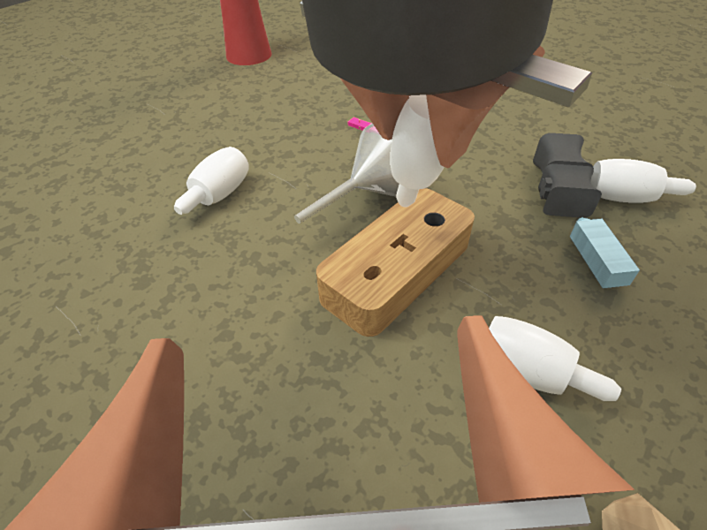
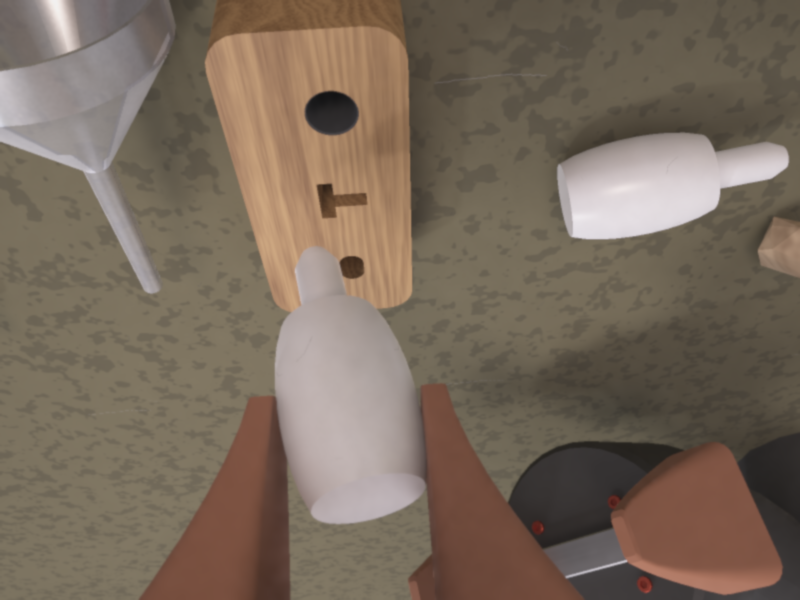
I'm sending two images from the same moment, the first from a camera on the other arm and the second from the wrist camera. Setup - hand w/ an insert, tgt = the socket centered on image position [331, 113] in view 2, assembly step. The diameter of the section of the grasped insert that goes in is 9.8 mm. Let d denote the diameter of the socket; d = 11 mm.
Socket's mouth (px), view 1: (434, 219)
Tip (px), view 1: (404, 202)
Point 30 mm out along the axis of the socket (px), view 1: (441, 174)
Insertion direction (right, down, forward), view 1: [0.02, 0.67, 0.74]
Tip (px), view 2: (314, 255)
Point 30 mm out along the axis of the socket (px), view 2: (332, 214)
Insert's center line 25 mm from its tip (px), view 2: (335, 347)
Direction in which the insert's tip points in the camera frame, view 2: [-0.24, -0.78, 0.58]
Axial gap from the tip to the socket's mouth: 21.7 mm
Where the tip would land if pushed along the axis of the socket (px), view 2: (315, 187)
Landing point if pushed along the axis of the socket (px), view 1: (401, 234)
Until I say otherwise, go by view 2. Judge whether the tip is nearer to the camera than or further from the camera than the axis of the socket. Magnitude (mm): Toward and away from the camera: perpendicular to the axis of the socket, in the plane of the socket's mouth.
21.7 mm further
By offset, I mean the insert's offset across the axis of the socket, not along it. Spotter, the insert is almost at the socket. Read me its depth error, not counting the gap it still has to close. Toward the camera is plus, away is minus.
-21.7 mm
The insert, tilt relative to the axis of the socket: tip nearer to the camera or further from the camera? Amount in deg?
1.2° further
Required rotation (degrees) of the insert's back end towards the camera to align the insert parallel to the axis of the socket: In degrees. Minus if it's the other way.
-1.2
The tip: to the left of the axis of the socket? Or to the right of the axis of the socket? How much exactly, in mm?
3.6 mm left
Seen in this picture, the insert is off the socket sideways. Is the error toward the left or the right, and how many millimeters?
Toward the left, 3.6 mm
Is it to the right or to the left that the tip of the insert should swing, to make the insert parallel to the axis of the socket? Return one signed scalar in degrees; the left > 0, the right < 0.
-10.1
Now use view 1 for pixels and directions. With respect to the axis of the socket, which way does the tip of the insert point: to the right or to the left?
Left
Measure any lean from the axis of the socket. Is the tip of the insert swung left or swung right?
It's swung left.
